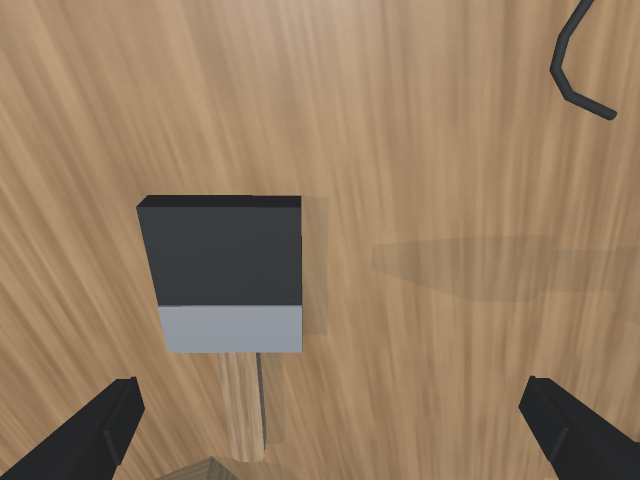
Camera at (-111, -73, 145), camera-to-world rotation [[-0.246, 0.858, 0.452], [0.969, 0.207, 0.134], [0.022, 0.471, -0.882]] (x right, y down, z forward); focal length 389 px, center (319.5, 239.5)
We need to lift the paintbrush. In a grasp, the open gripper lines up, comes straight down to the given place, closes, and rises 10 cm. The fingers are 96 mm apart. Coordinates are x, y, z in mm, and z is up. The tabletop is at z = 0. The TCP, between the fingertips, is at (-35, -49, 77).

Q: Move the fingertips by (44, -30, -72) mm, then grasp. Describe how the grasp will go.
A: It's held firmly, and lifts cleanly.

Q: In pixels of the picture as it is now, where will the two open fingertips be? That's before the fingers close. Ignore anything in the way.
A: (129, 318) and (342, 319)

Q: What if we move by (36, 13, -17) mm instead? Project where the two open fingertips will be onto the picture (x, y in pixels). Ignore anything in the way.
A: (197, 430) and (481, 428)

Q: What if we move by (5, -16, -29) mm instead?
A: (123, 321) and (428, 321)

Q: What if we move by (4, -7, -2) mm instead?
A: (115, 393) and (487, 391)

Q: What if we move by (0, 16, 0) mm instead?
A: (206, 402) and (578, 400)

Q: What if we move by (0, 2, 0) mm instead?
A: (150, 394) and (531, 392)
